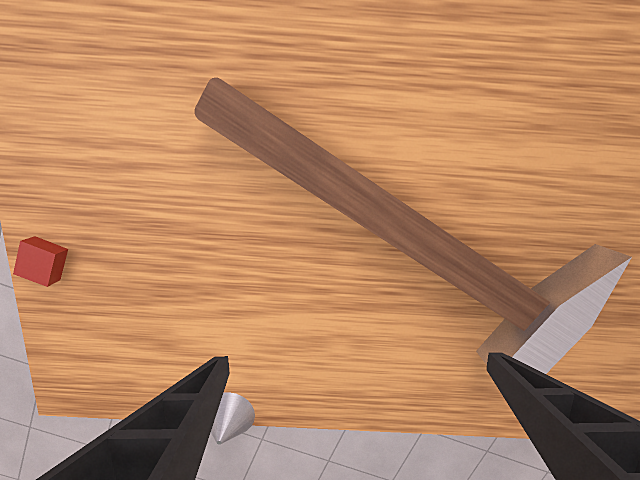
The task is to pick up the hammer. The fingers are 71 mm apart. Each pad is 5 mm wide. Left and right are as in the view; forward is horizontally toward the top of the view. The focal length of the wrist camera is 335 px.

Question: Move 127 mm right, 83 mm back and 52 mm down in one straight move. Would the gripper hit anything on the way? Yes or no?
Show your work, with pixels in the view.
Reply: Path of the gripper's tip: (358, 362) to (599, 442)
Height above the table: 135 mm to 83 mm
Nothing is in the way.
Answer: No

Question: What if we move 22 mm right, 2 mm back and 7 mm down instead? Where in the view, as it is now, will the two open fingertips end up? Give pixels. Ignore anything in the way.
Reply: (311, 357) and (551, 353)

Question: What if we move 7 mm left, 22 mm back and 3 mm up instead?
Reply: (205, 437) and (456, 433)

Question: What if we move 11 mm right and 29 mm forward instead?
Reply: (266, 263) and (548, 259)

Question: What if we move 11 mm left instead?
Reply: (189, 364) and (448, 361)
